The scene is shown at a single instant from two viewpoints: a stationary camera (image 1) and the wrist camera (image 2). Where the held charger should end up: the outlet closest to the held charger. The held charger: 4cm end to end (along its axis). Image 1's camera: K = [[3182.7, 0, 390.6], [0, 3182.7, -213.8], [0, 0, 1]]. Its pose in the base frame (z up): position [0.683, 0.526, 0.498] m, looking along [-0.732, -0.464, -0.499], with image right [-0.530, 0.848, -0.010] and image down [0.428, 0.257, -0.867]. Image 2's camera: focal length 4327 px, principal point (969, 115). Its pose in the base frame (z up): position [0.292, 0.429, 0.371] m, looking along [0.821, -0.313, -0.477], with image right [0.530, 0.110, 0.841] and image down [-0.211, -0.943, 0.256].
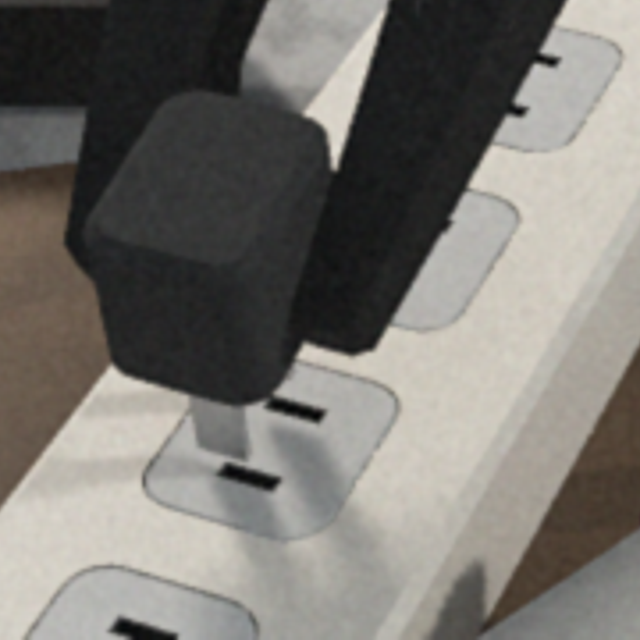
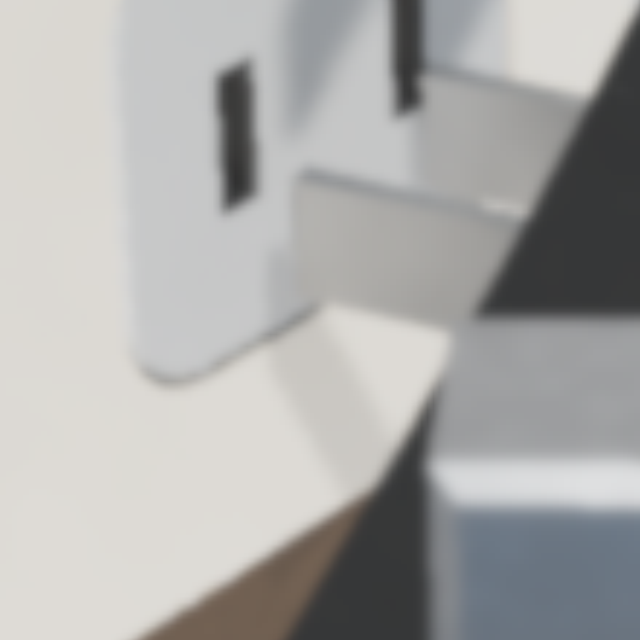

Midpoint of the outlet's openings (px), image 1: (272, 442)
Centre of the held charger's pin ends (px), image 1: (248, 411)
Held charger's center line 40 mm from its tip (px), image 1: (206, 177)
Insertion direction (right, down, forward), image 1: [0.01, 0.87, 0.50]
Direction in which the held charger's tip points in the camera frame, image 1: [0.09, 0.77, 0.63]
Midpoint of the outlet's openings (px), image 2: (324, 89)
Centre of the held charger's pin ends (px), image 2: (361, 176)
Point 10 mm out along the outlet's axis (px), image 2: (486, 142)
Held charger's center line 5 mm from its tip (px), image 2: (452, 196)
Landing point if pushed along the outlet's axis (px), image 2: (316, 160)
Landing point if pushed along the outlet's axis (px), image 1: (248, 430)
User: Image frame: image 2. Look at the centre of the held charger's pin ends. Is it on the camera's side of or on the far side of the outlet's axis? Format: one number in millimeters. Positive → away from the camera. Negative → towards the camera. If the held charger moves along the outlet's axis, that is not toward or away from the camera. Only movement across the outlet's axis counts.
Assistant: 1.2
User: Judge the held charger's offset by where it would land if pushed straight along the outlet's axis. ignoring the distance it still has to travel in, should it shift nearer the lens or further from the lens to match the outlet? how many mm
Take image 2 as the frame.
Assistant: nearer the lens, 1.2 mm
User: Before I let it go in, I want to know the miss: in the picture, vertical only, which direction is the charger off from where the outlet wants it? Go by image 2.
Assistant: Down
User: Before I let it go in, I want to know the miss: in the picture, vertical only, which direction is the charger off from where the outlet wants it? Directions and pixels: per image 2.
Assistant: Down
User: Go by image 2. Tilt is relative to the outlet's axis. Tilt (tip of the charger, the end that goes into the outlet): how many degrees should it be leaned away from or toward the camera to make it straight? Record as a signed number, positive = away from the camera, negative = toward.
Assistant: 9°
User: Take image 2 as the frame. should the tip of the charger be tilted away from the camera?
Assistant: yes
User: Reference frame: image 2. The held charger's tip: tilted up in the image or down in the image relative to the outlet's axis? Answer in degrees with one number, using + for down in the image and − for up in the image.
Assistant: 5
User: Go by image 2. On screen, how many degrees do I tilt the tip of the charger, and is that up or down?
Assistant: 5°, up
